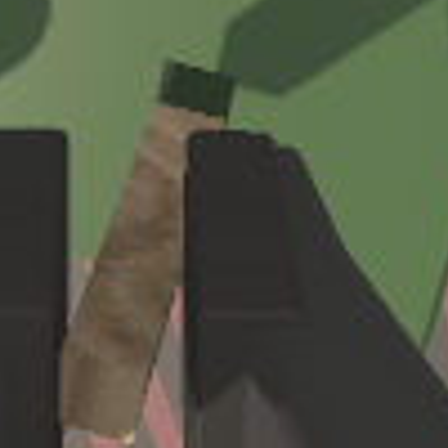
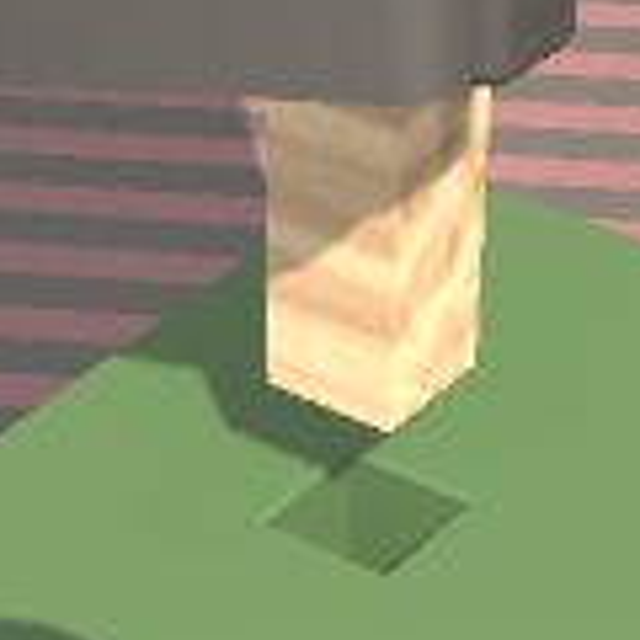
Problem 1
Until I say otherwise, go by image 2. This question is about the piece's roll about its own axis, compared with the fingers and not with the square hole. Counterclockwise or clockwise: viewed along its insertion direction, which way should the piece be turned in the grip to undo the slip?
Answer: It should be turned counterclockwise in the grip.

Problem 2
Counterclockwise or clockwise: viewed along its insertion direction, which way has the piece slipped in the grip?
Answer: It has slipped clockwise in the grip.

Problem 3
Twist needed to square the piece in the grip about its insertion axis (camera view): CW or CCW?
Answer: CCW
